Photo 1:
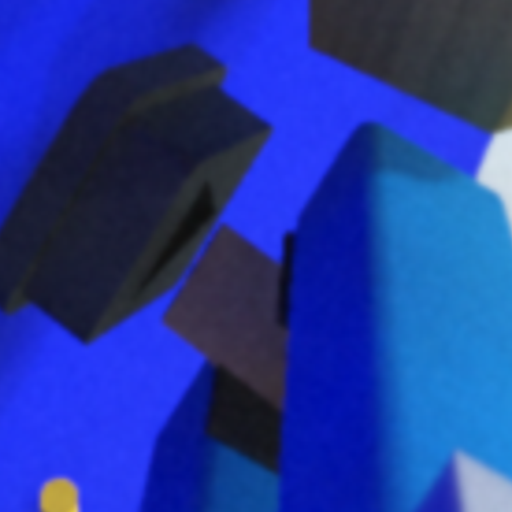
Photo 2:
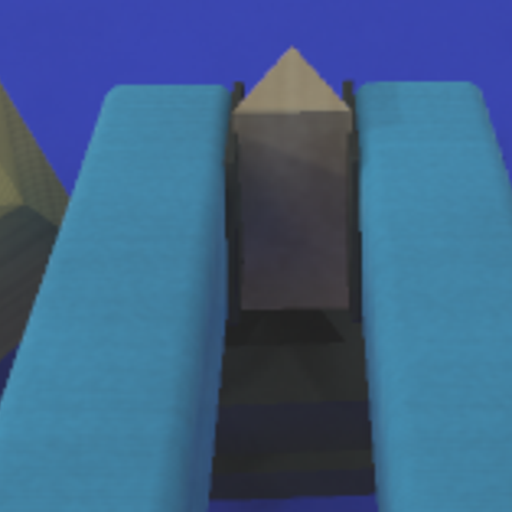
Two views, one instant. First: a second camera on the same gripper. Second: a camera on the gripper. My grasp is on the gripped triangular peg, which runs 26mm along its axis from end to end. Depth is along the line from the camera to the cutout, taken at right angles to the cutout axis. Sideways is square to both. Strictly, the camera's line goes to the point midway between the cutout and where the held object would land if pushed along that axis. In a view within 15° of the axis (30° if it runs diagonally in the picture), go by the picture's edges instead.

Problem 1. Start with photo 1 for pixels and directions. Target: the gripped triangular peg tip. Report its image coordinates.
(202, 262)
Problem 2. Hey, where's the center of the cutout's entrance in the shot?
(185, 231)
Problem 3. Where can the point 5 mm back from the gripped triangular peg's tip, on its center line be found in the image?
(246, 296)
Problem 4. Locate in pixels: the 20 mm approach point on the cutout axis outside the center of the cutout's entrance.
(368, 369)
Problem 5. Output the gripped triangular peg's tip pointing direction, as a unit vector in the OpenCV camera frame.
[-0.81, -0.54, 0.25]
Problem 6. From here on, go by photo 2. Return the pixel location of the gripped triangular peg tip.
(296, 285)
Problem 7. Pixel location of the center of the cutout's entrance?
(278, 313)
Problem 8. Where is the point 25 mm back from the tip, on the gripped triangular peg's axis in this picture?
(292, 93)
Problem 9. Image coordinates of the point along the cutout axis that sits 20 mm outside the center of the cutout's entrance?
(273, 164)
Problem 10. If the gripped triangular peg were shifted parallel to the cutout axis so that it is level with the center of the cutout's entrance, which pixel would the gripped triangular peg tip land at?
(296, 304)
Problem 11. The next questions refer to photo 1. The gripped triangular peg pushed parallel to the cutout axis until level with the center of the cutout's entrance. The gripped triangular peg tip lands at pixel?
(179, 245)
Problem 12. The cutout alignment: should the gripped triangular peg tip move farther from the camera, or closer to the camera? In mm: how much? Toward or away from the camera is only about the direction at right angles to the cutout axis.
closer, 1.8 mm
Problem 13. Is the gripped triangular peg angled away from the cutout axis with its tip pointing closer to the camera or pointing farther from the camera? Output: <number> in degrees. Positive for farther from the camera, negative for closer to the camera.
0.0
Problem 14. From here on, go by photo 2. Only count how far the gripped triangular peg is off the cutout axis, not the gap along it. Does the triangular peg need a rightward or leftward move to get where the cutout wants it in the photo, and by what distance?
Leftward, 1.9 mm
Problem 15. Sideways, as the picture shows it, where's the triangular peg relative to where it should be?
Too far right
